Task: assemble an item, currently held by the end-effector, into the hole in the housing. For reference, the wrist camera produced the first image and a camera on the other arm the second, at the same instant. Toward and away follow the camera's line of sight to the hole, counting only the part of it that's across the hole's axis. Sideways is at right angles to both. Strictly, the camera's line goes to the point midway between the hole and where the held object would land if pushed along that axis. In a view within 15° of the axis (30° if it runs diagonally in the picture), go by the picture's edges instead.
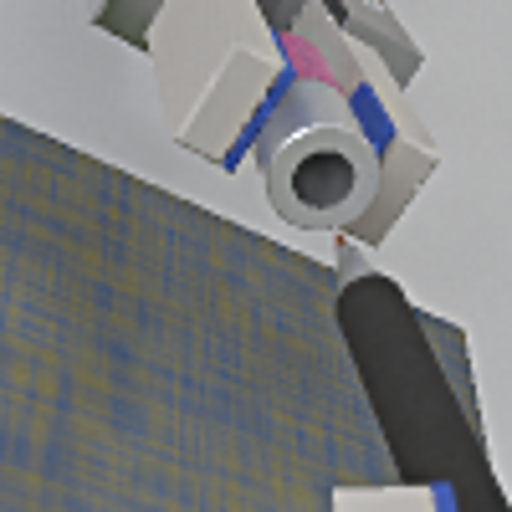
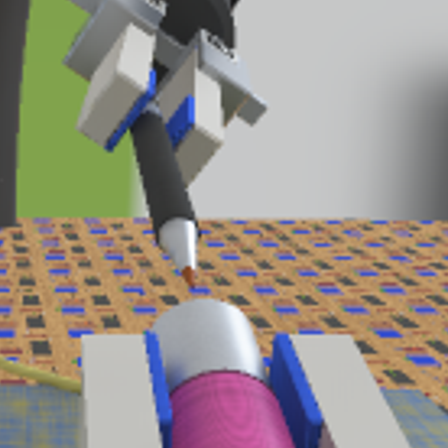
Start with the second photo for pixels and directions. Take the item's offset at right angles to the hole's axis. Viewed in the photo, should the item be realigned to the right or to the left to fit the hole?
Left
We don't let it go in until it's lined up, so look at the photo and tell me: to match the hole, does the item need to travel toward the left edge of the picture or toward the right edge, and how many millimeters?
Toward the left edge, 1.5 mm
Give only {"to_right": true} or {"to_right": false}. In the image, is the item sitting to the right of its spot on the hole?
{"to_right": true}
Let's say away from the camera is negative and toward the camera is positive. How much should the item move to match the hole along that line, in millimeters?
+1.1 mm
